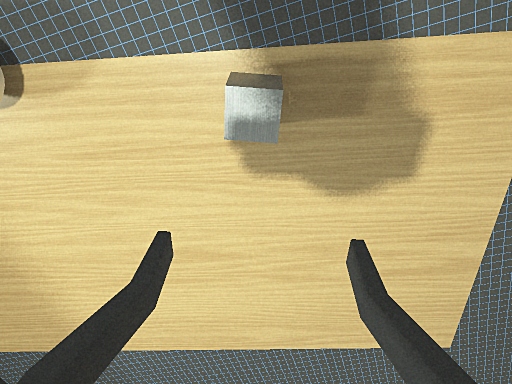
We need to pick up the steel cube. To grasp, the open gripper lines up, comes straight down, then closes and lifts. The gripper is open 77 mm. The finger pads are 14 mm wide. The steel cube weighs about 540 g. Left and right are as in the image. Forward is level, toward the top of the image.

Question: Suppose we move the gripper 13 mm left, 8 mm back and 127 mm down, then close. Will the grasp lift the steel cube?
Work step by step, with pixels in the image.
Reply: Open fingertips: (196, 142) and (297, 146)
Their height above the table: 45 mm
Way in: clear.
Between the pads: nothing. They close 4 mm short of it.
Answer: No
